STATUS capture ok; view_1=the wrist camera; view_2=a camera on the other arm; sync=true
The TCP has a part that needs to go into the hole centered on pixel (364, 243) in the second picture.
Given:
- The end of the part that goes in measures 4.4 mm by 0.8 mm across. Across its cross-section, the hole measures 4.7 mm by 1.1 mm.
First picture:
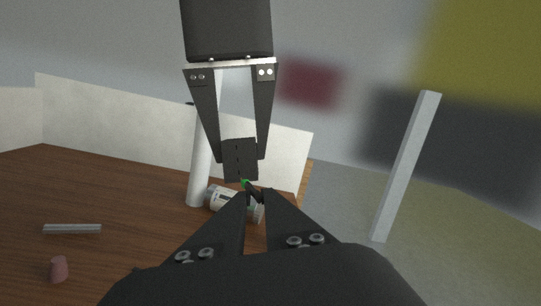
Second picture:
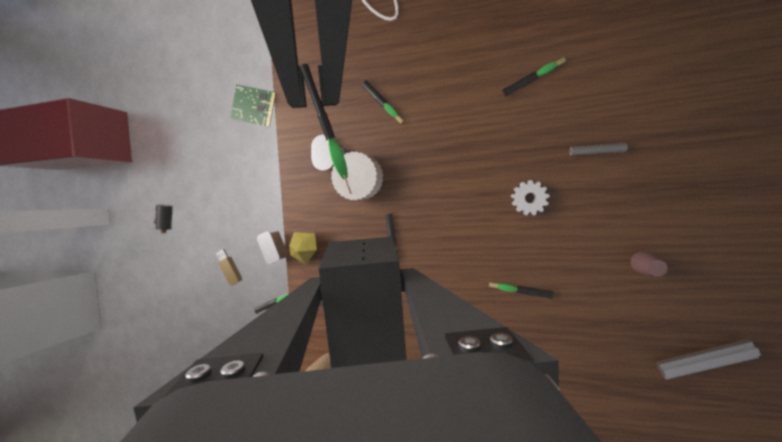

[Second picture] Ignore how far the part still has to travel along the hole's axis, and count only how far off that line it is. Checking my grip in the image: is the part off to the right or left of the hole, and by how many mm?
Left, 4.0 mm
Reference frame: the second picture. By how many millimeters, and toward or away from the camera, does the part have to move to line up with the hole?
2.4 mm toward the camera.
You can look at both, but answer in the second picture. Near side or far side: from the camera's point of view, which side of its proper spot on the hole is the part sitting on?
Far side
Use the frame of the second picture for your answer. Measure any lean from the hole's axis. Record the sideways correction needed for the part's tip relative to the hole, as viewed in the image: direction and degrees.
Left, 14°
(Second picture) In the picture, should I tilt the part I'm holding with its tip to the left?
Yes
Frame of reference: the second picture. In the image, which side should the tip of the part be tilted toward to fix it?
Left
